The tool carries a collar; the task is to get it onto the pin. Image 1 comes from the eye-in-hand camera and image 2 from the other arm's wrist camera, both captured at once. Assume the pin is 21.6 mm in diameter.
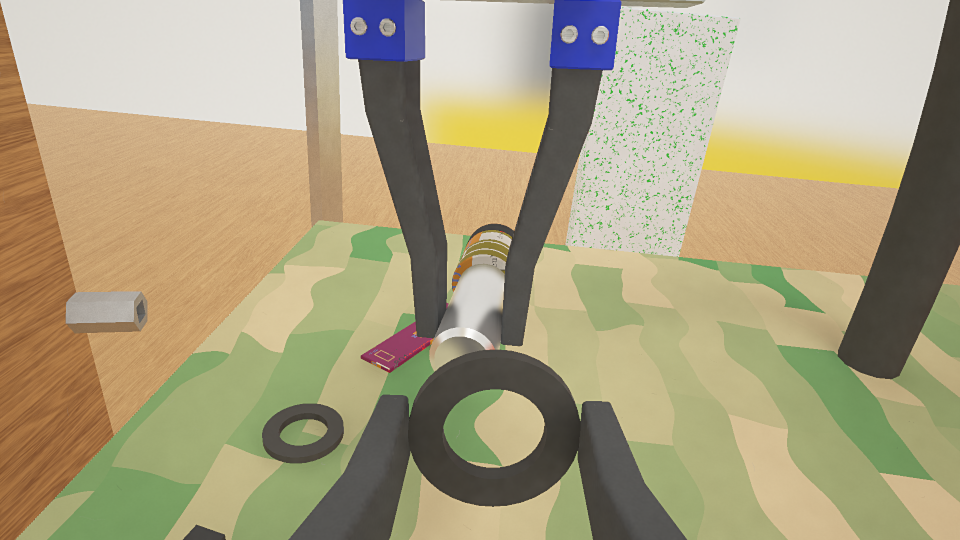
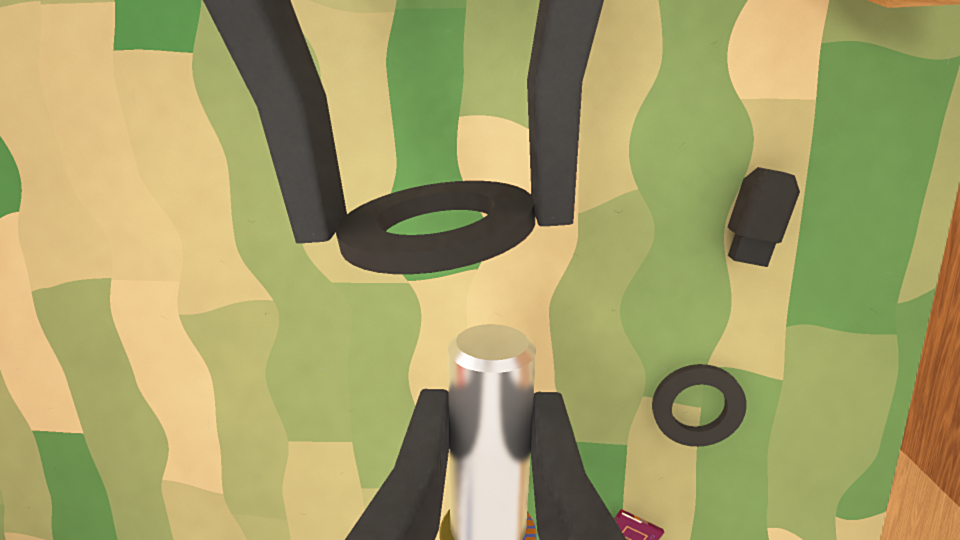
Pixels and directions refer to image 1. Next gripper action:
Swing the collar's rear end 7° left and 5° away from the camera, pivoting on its leading end. Shift the collar 13 mm left. Then slide it straight on.

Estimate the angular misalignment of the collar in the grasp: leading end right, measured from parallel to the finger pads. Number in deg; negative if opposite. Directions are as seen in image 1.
-3
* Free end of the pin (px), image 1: (461, 361)
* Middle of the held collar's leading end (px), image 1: (493, 425)
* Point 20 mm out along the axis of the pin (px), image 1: (451, 397)
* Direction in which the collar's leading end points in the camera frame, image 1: [-0.02, -0.30, 0.95]
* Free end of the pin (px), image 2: (492, 341)
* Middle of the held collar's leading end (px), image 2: (438, 230)
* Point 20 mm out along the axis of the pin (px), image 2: (493, 265)
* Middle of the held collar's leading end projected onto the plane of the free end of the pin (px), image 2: (440, 335)
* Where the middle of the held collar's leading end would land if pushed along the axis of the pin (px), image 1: (502, 371)

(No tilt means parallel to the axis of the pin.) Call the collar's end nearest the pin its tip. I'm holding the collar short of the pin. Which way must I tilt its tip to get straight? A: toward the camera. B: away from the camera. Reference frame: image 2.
A

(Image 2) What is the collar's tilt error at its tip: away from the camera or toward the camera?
The tip is off by 3° away from the camera.
